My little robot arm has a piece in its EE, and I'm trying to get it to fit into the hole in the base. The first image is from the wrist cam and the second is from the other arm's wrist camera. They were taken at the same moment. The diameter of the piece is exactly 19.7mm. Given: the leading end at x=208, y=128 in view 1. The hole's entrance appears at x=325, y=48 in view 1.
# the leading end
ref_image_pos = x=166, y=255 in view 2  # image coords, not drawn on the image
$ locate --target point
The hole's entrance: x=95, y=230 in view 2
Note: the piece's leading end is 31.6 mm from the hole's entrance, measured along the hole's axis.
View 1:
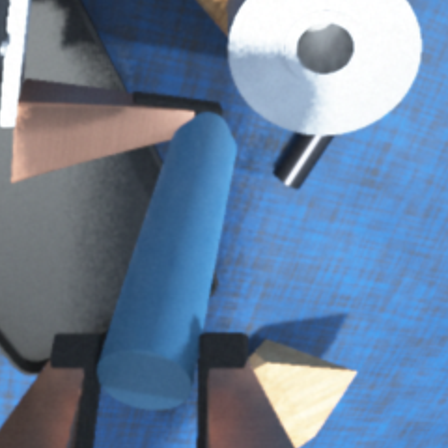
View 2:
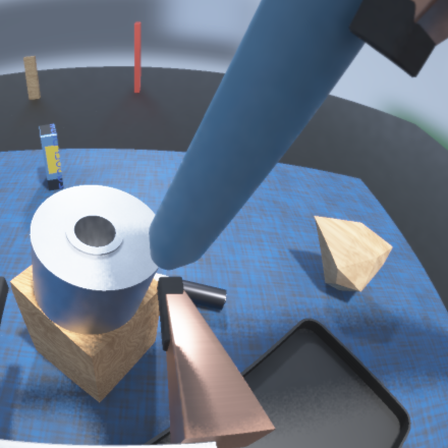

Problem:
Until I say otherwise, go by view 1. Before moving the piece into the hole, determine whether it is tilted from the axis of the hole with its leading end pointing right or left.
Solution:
Right
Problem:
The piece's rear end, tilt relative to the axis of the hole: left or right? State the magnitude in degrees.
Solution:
Left, 7 degrees
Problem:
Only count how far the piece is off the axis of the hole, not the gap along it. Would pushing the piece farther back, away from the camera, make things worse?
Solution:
Yes
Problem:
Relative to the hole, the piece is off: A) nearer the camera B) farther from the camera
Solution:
B
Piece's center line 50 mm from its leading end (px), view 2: x=231, y=153
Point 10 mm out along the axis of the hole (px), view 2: x=97, y=216
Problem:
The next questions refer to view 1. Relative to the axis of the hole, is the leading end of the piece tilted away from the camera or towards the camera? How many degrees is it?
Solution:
Away, 1 degree
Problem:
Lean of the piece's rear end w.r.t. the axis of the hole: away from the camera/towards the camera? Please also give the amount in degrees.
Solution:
Towards, 1 degree
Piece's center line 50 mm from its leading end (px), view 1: x=182, y=227
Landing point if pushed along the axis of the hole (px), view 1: x=209, y=83
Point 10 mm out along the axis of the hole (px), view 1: x=329, y=60
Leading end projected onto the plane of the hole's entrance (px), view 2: x=144, y=298
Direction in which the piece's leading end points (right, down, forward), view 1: [0.12, -0.75, 0.65]
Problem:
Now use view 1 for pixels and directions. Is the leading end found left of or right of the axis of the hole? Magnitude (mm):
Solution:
Left, 41 mm
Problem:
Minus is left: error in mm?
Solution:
-41 mm
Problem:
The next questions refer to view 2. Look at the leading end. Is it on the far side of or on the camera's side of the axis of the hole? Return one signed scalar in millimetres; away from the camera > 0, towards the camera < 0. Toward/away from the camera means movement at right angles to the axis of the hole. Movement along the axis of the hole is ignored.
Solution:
-29
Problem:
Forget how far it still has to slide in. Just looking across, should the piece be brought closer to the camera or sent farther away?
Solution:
farther away
